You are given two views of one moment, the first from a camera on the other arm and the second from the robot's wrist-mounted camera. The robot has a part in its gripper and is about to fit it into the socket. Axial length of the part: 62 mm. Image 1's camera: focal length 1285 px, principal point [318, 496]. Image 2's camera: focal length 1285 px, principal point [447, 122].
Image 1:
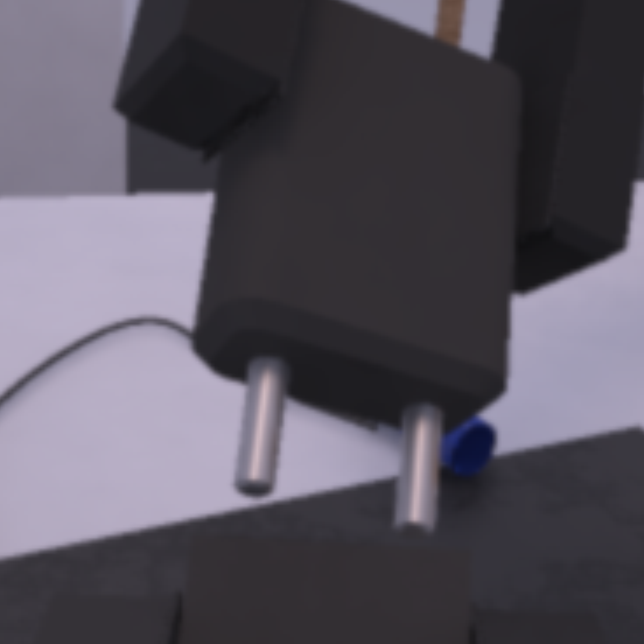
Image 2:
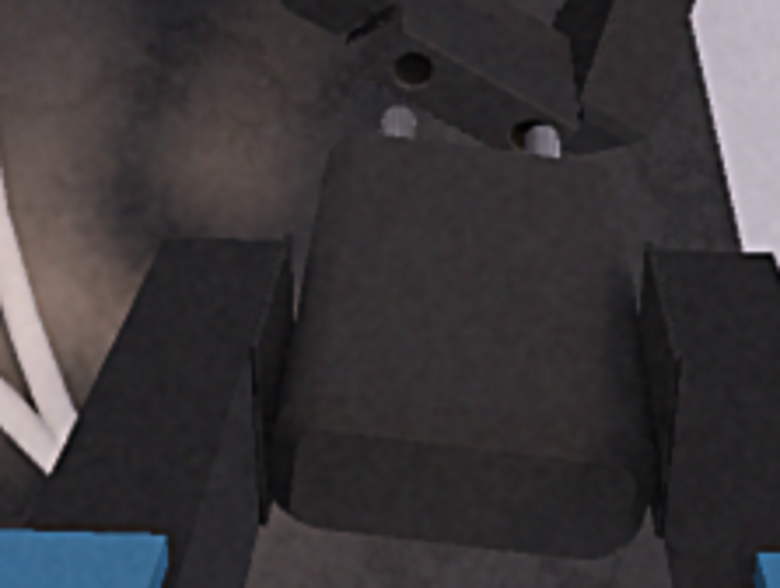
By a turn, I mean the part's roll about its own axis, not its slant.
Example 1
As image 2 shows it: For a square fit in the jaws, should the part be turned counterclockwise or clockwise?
Counterclockwise
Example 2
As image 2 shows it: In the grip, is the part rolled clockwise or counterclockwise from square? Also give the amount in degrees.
7° clockwise
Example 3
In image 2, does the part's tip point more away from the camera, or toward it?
Away
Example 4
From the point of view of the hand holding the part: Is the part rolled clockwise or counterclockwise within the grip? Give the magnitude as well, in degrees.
7° clockwise
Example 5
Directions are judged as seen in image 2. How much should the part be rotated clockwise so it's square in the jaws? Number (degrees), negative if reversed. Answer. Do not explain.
-7
